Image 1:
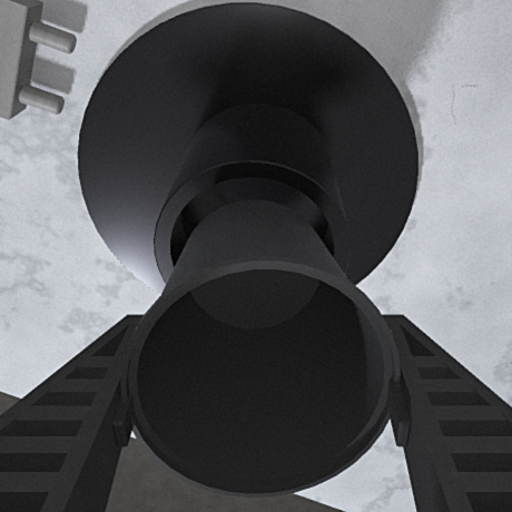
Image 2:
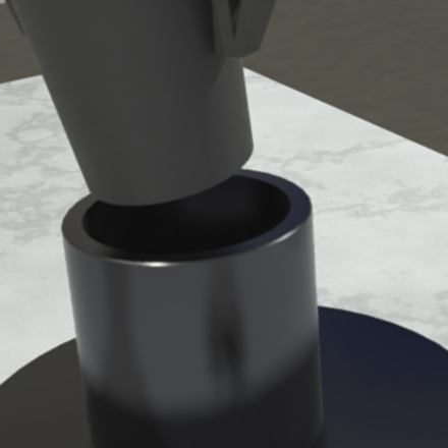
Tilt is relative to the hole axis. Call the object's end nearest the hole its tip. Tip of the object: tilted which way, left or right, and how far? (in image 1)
4° to the left

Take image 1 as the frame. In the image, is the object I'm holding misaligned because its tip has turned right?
No

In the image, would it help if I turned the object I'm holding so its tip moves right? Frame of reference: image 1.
Yes

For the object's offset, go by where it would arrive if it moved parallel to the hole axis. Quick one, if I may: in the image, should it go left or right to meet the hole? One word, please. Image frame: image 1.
left

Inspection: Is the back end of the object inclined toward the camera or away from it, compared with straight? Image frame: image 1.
The back end is inclined 9° toward the camera.

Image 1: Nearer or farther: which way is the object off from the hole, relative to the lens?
Nearer

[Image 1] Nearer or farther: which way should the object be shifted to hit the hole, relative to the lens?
Farther

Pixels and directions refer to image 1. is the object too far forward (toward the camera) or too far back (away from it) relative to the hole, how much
too far forward, 3.0 mm
